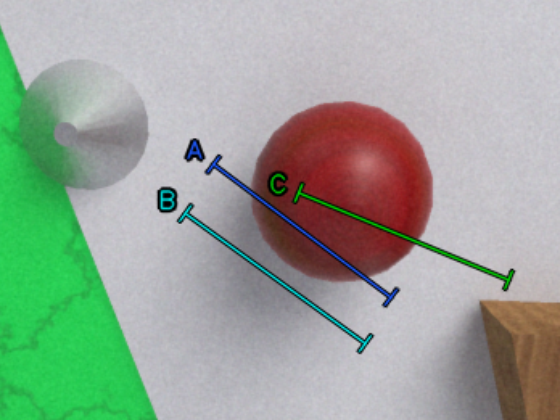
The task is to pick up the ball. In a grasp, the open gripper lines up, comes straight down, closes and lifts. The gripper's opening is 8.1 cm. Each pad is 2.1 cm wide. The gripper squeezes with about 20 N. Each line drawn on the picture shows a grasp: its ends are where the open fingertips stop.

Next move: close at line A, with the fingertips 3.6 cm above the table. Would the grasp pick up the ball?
Yes
